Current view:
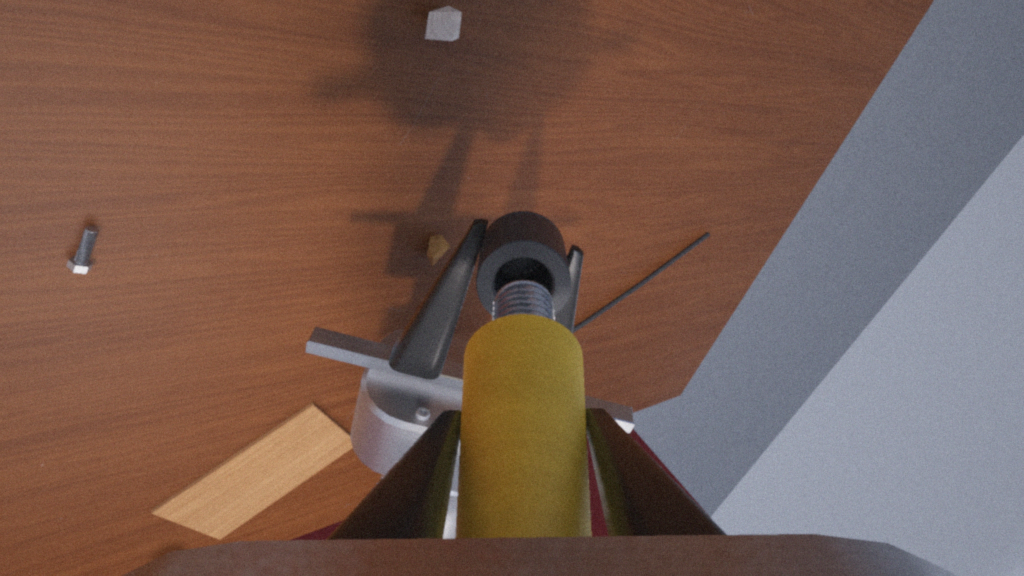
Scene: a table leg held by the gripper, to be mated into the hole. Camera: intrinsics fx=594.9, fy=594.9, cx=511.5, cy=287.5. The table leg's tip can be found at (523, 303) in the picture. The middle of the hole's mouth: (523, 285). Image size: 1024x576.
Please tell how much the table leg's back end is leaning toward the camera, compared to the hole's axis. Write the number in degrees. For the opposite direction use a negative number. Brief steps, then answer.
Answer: Leading end at (523, 303)
50 mm back along its center line: (523, 455)
If it were straight, that would be at (526, 428)
The difference has a component of 28.8 px away from the camera
At about 4.09 px/mm, that's 28.8 / 4.09 = 7.0 mm
Its back end leans asin(7.0 / 50) = 8° that way, so its leading end points toward the camera
=> -8
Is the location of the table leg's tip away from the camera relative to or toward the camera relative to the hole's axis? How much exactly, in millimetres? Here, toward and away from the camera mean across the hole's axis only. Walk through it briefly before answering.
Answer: Leading end at (523, 303), hole at (523, 285)
Gap along the axis ≈ 19.4 mm
Pushed straight in, it lands at (522, 272)
Its miss has a component of 12.9 px toward the camera
Scale that way ≈ 3.07 px/mm
Offset = 12.9 / 3.07 = 4.2 mm
=> Toward, 4.2 mm
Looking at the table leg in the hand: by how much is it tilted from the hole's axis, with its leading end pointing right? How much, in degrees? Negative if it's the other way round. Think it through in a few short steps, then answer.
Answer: Leading end at (523, 303)
50 mm back along its center line: (523, 455)
If it were straight, that would be at (526, 428)
The difference has a component of 4.1 px left
At about 5.25 px/mm, that's 4.1 / 5.25 = 0.8 mm
Its back end leans asin(0.8 / 50) = 1° that way, so its leading end points right
=> 1
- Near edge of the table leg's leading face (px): (522, 280)
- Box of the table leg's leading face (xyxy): [496, 280, 550, 325]
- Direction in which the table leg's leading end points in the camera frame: [0.02, -0.57, 0.82]
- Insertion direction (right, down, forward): [0.01, -0.45, 0.89]
